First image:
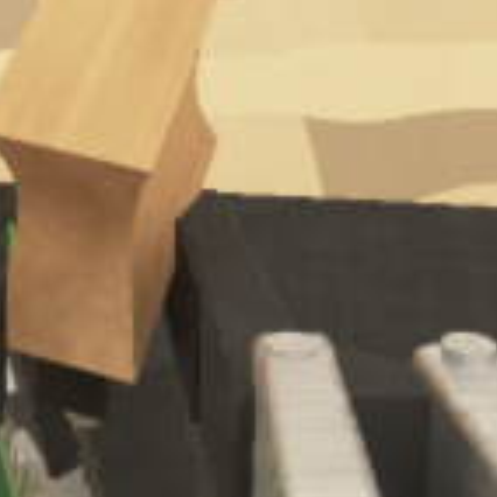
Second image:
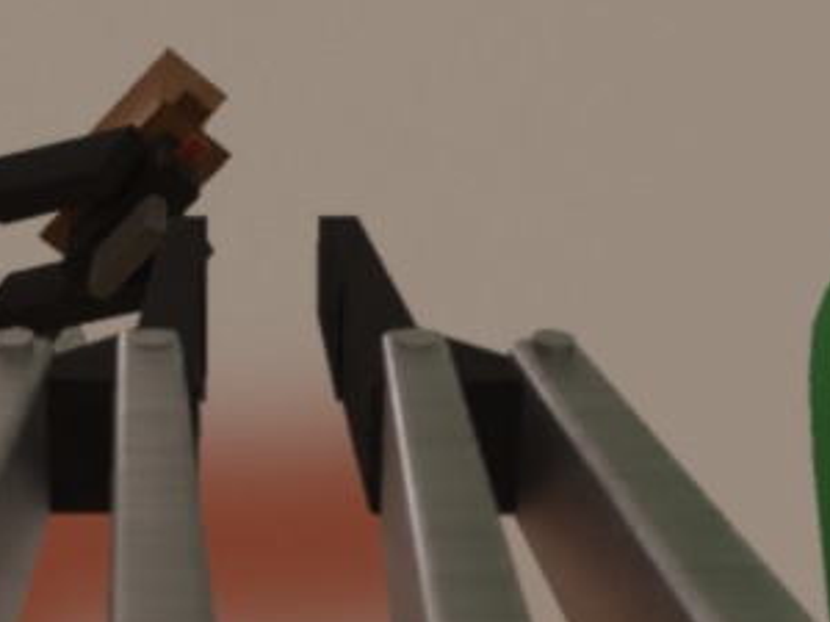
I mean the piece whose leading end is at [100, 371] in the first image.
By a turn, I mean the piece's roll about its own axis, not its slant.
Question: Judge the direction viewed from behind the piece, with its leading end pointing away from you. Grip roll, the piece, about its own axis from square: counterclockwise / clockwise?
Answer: clockwise

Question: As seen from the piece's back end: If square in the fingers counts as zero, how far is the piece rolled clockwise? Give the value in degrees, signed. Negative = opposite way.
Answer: 19

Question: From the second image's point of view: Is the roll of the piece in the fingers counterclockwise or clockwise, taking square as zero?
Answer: counterclockwise
